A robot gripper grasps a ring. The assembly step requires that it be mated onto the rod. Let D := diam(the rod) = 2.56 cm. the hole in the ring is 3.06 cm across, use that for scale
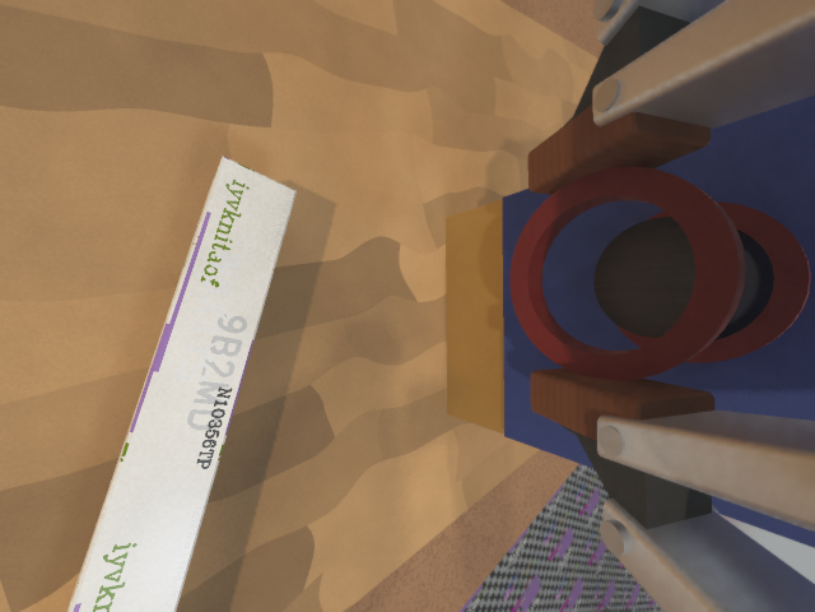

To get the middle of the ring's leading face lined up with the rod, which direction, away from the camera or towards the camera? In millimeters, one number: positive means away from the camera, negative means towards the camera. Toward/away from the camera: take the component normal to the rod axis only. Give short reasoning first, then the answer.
Leading end at (609, 277), rod at (655, 278)
Gap along the axis ≈ 10.0 mm
Pushed straight on, it lands at (628, 279)
Its miss has a component of 26.3 px away from the camera
Scale that way ≈ 5.14 px/mm
Offset = 26.3 / 5.14 = 5.1 mm
Final answer: -5.1

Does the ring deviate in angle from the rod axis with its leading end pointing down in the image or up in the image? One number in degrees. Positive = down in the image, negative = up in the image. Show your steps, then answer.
Leading end at (609, 277)
10 mm back along its center line: (586, 276)
If it were straight, that would be at (586, 274)
The difference has a component of 2.8 px down in the image
At about 5.39 px/mm, that's 2.8 / 5.39 = 0.5 mm
Its back end leans asin(0.5 / 10) = 3° that way, so its leading end points up in the image
Final answer: -3

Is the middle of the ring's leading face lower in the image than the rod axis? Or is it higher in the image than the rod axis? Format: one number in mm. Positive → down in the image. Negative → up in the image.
1.2
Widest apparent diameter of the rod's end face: 145 px
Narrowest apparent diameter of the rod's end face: 119 px
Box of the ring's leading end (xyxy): [524, 173, 744, 375]
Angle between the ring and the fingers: 69°
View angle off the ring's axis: 22°
